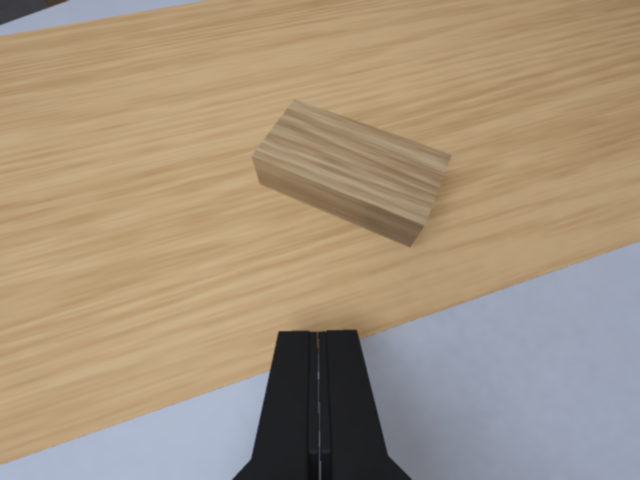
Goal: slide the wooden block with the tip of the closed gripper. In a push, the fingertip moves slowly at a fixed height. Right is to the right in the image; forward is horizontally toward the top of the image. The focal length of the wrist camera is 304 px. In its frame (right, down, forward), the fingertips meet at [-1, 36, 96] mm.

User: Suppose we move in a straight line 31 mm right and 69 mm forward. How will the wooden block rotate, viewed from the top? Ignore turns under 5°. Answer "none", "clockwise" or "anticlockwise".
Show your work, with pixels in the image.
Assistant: The push goes from [318, 352] to [392, 175].
In the image, it goes mostly up.
The center of mass is at [349, 170].
The push's line passes right of the center of mass.
Pushing up, right of the center of mass, turns it counterclockwise.
Answer: anticlockwise

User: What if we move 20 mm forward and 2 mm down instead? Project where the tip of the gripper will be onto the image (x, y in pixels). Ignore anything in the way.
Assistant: [318, 291]

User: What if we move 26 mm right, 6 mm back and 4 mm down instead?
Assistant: [398, 371]

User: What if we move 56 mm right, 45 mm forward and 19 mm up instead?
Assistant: [489, 200]
